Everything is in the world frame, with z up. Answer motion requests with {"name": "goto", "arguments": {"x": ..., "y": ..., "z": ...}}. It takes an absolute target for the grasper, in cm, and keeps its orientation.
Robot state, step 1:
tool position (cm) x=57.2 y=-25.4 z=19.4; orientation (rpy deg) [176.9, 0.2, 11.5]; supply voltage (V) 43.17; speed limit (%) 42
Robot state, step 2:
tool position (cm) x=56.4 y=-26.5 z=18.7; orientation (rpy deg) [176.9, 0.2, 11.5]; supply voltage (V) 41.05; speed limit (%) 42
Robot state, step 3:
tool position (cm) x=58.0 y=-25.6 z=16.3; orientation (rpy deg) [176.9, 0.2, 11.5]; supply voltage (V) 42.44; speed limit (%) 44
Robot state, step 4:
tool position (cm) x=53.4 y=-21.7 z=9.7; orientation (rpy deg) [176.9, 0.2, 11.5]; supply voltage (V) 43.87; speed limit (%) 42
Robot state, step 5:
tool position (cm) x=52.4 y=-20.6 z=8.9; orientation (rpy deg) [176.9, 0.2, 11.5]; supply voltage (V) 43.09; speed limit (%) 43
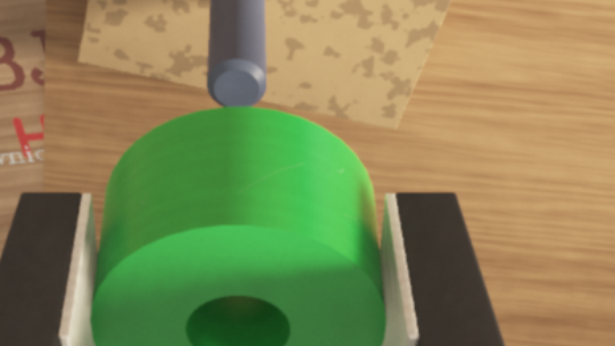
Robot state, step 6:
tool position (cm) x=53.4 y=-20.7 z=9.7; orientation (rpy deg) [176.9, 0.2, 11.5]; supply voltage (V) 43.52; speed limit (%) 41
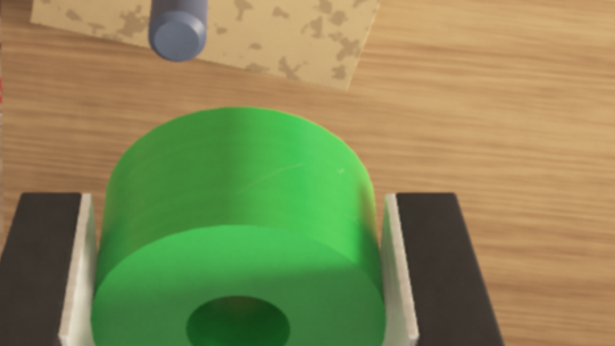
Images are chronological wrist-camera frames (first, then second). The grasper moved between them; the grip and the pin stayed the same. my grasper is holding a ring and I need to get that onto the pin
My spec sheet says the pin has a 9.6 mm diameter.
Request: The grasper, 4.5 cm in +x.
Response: {"name": "goto", "arguments": {"x": 57.9, "y": -20.7, "z": 9.7}}
